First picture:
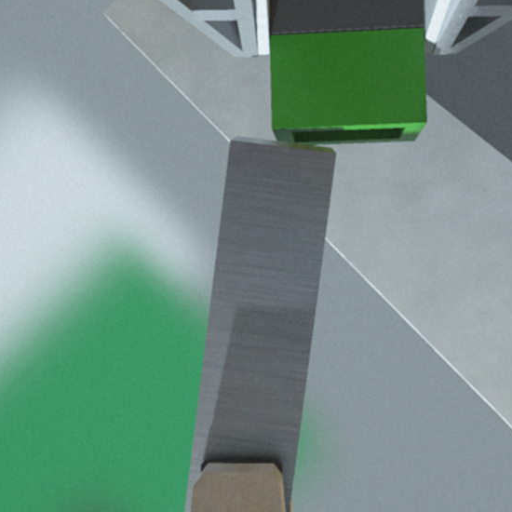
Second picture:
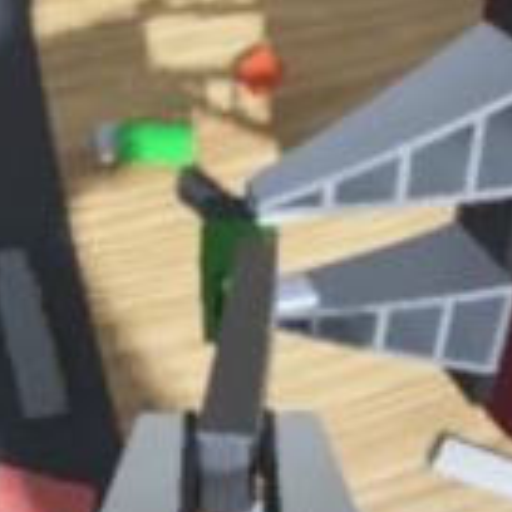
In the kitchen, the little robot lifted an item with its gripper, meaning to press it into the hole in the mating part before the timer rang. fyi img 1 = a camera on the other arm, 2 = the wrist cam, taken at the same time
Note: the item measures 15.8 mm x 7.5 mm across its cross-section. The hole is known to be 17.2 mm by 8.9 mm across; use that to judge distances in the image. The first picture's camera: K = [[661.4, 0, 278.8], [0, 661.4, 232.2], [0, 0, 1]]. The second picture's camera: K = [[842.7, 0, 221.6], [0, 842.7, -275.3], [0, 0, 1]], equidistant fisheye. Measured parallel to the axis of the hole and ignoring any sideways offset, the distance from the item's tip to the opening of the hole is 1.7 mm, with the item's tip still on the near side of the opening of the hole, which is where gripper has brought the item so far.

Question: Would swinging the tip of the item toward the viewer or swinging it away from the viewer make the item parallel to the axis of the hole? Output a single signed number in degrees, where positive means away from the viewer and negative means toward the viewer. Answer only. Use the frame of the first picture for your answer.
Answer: 5.5
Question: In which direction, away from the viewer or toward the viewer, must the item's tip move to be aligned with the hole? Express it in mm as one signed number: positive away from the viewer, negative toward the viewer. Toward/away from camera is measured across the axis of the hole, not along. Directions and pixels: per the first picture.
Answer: 3.8
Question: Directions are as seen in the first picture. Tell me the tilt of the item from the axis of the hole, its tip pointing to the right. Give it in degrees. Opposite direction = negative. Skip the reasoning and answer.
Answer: 9.0
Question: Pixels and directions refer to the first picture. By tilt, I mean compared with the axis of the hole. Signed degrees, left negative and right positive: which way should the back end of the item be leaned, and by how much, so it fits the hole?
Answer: +9.0°
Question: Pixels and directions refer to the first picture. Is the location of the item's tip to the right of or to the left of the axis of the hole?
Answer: Left
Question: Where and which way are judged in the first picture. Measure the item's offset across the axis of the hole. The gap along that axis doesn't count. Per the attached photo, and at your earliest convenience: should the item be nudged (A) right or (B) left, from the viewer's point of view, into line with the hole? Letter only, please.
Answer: A
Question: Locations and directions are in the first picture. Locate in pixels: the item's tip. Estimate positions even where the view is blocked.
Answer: (285, 143)
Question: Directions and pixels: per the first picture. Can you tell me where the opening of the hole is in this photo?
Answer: (347, 135)
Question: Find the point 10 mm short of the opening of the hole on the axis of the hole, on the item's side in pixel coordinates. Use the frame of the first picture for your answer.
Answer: (349, 198)
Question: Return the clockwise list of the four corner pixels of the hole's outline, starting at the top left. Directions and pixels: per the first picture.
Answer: (291, 131), (405, 127), (399, 138), (294, 142)
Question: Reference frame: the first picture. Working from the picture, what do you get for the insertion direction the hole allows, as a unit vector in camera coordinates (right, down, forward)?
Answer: [-0.02, -1.00, 0.05]
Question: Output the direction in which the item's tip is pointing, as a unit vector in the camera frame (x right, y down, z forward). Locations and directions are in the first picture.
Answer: [0.13, -0.99, -0.05]
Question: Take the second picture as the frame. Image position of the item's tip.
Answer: (258, 272)
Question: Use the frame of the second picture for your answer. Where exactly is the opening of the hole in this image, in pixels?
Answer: (238, 304)
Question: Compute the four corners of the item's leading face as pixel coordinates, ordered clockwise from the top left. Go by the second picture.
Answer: (242, 241), (275, 242), (273, 303), (242, 302)
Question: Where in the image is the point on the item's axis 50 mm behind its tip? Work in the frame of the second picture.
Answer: (231, 440)
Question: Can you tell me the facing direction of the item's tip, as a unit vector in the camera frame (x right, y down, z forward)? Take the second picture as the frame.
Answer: [0.11, 0.12, 0.99]
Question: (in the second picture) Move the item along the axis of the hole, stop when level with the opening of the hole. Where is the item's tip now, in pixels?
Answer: (258, 267)
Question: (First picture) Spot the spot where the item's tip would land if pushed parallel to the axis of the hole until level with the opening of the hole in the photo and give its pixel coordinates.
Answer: (284, 132)
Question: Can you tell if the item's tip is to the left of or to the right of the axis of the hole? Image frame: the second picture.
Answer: Right
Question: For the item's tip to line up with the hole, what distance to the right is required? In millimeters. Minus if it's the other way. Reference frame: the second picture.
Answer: -4.0
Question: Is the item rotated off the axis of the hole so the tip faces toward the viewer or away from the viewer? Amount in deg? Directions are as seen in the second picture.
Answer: Away, 9.1°
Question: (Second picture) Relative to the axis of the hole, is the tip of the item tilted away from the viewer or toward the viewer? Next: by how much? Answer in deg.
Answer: Away, 9.1°
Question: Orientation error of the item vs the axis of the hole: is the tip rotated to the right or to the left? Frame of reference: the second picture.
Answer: Right
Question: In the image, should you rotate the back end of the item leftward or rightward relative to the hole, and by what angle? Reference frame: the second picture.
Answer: Rightward, 5.3°
